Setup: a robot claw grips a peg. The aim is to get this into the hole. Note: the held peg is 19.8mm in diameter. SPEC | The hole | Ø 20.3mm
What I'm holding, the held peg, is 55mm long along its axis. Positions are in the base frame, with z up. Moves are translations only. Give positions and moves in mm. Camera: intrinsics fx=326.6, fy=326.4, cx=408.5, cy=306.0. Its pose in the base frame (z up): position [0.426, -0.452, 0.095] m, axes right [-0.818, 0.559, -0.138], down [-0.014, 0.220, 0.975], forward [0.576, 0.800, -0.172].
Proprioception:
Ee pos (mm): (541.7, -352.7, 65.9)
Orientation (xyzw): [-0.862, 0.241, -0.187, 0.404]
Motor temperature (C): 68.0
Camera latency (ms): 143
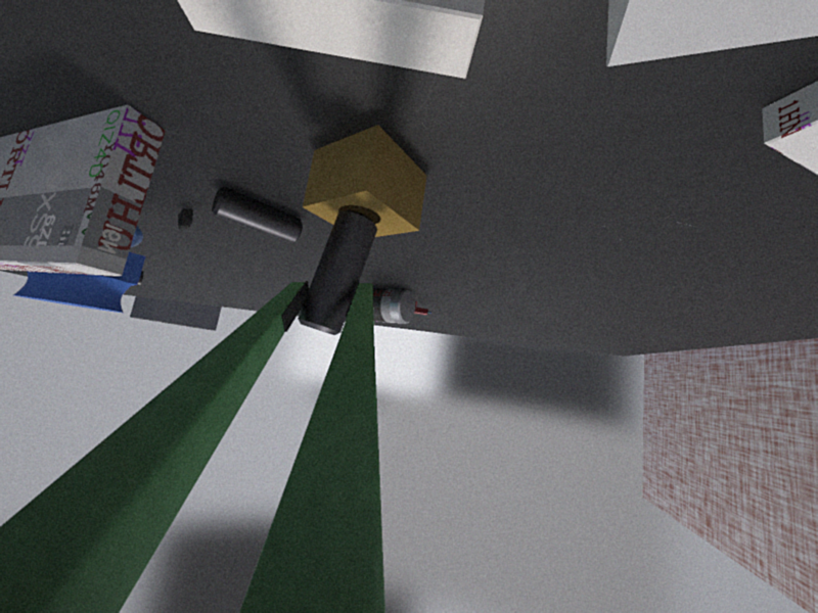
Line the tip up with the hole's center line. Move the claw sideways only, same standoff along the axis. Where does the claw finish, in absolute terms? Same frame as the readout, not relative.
(541.6, -352.7, 65.9)
